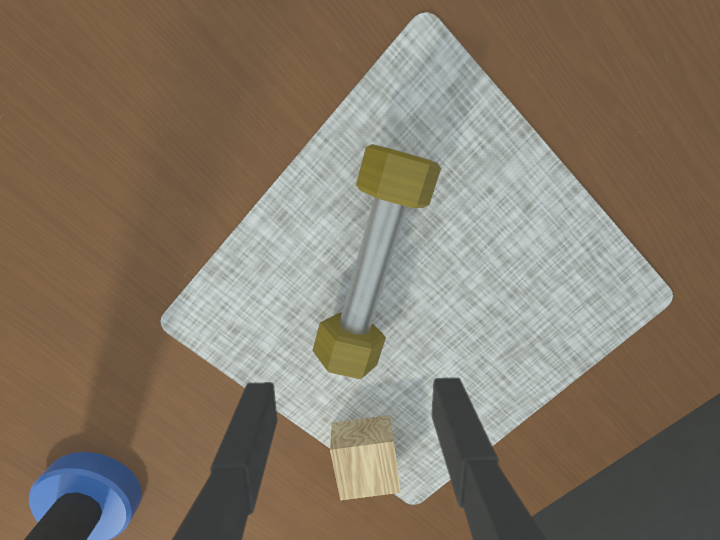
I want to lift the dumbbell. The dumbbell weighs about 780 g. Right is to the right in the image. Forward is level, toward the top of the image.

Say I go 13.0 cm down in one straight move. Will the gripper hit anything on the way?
No
